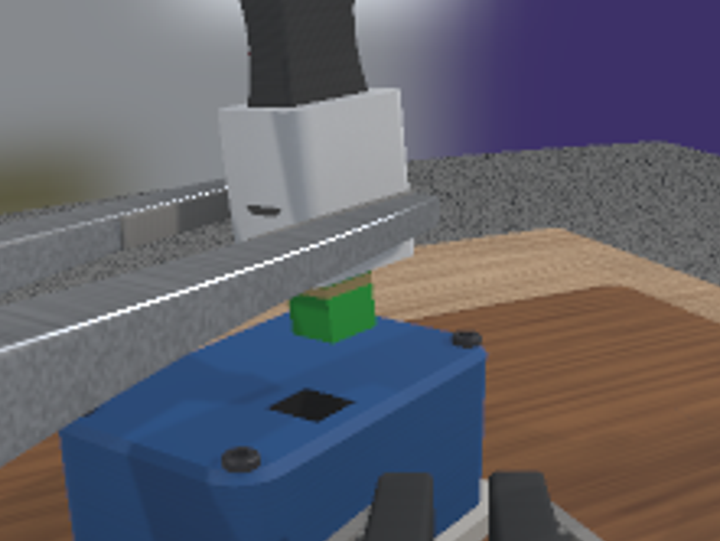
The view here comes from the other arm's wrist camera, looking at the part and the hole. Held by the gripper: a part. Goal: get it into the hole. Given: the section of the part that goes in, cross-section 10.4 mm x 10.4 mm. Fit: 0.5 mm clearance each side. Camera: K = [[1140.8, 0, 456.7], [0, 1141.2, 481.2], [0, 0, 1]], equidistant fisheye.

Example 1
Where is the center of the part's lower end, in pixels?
(334,330)
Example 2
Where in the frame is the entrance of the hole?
(311,404)
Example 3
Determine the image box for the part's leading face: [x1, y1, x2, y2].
[294, 318, 374, 343]
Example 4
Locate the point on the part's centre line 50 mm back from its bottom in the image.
(302,43)
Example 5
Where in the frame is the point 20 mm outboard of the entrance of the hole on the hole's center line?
(308,295)
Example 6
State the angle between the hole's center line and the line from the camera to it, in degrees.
67°
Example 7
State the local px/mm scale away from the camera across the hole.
2.2
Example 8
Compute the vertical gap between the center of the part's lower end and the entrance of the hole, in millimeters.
12.2 mm
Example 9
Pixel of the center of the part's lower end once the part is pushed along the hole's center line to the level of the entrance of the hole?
(335,395)
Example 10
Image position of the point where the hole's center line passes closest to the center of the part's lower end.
(309,338)
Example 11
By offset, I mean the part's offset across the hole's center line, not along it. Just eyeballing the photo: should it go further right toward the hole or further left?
It should go further left.
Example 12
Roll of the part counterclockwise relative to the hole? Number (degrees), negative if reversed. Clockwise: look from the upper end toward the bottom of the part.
-10
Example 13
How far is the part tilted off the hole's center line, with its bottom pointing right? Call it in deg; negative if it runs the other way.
6
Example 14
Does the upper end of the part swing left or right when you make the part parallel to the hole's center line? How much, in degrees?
Right, 6°
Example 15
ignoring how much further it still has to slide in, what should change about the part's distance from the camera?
make it closer
